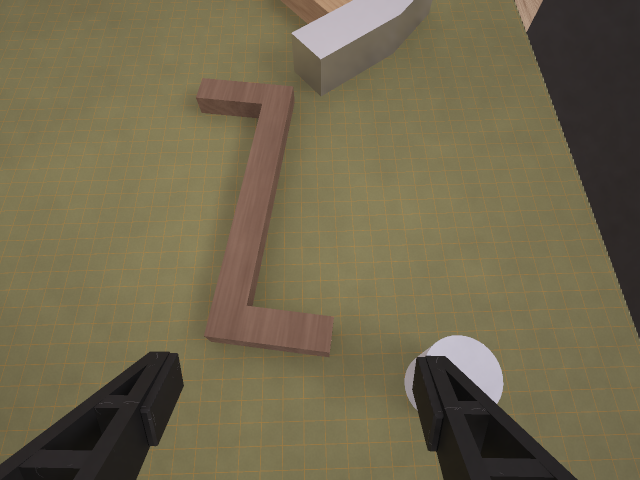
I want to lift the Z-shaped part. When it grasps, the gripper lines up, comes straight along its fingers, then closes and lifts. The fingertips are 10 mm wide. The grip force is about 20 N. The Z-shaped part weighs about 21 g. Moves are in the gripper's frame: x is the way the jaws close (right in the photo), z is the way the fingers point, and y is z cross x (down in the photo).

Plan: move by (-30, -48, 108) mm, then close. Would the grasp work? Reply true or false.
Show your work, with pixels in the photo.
Open fingertips: (180, 102) and (305, 103)
Their height above the table: 42 mm
Way in: clear.
Between the pads: nothing. They close 35 mm to the side of it.
Answer: false
